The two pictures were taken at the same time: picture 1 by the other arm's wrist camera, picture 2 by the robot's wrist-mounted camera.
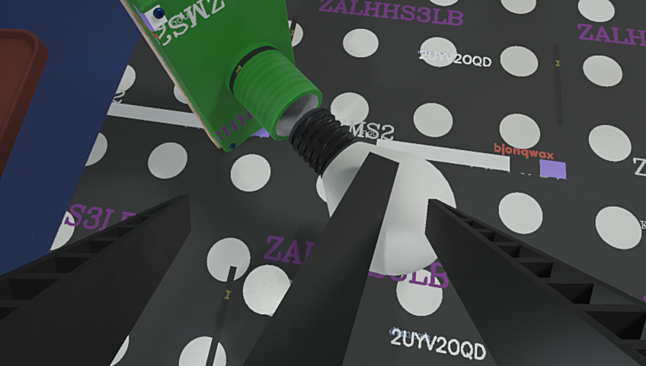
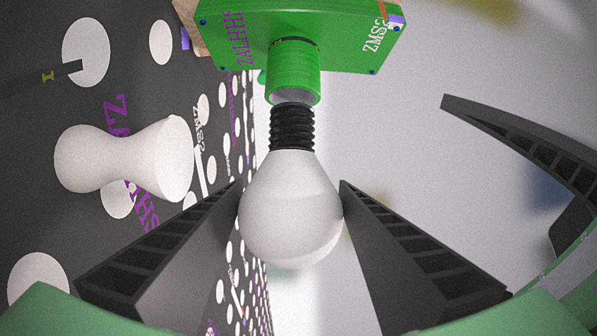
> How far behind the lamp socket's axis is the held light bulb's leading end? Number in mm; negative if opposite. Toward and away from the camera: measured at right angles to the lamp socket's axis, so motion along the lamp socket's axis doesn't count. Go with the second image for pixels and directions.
0.0

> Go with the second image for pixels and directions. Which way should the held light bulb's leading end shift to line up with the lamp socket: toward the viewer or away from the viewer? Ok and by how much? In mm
0.0 mm

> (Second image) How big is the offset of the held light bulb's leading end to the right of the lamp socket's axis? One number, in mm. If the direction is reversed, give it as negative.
0.0

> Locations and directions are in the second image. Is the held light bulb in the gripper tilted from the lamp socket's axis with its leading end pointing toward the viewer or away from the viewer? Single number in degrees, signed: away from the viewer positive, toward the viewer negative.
0
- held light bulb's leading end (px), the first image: (307, 125)
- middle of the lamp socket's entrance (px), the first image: (297, 115)
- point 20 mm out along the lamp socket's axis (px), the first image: (324, 142)
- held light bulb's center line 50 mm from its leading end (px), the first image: (378, 198)
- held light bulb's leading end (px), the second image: (292, 110)
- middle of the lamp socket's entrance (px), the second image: (292, 98)
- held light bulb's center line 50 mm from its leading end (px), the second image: (290, 200)
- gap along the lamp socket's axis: 7.5 mm
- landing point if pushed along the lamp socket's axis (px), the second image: (292, 98)
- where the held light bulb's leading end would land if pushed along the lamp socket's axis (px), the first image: (297, 115)
